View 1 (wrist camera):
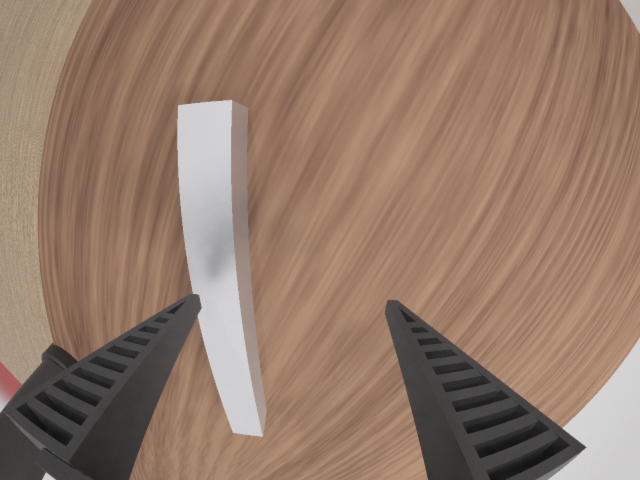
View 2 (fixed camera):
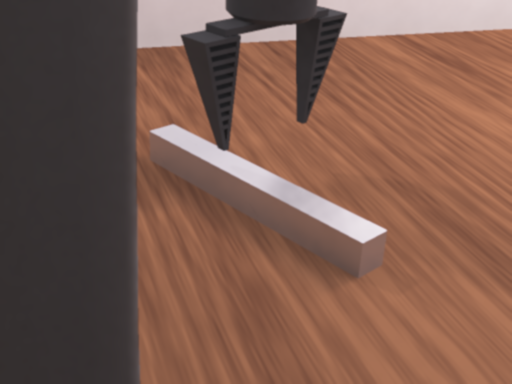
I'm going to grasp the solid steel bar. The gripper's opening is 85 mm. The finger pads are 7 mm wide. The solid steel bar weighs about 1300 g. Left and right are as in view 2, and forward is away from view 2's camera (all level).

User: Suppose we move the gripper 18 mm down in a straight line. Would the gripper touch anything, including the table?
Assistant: Yes
